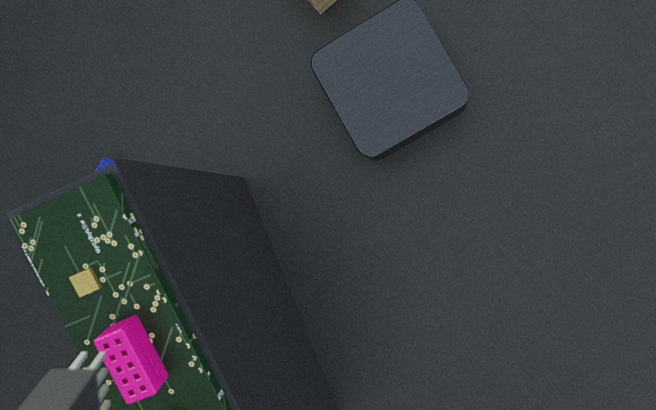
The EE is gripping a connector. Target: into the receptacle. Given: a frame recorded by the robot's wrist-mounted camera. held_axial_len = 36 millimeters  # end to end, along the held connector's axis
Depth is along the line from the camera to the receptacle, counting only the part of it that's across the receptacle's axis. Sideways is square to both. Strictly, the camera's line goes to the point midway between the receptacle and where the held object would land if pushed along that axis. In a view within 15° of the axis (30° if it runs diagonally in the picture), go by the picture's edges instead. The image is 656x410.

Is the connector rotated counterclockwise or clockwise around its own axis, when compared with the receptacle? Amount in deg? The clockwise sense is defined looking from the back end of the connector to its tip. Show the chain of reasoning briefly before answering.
Across its tip, its midline runs from (85, 386) to (108, 386)
Matched to the receptacle, that would run from (87, 390) to (107, 382)
So it's rolled about 25° clockwise
So: clockwise, 25°
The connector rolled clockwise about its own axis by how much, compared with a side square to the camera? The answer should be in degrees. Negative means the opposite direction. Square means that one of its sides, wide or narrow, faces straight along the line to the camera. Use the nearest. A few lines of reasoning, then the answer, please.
Across its tip, its midline runs from (85, 386) to (108, 386)
Square to the camera, that would run from (86, 380) to (107, 392)
So it's rolled about 34° counterclockwise
So: -34
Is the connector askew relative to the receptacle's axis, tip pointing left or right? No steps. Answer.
left
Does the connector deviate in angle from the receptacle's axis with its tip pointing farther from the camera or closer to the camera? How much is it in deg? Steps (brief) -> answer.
If it were straight, the connector would be seen about 37° from end-on
It's seen about 37° from end-on
Its back end leans 37 - 37 = 0°
So: 0°
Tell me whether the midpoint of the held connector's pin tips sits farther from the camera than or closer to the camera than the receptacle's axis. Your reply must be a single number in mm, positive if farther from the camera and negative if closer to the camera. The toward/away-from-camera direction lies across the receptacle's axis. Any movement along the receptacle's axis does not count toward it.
-18.3
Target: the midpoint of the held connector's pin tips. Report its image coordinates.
(97, 386)
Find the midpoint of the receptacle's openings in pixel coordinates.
(124, 367)
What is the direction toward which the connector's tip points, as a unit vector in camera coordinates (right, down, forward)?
[0.01, -0.28, 0.96]
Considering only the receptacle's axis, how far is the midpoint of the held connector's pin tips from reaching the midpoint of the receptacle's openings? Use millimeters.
36.7 mm
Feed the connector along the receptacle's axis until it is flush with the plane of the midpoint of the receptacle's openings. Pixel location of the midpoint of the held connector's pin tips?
(162, 315)
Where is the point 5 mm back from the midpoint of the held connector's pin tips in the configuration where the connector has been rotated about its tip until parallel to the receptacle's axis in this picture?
(85, 399)
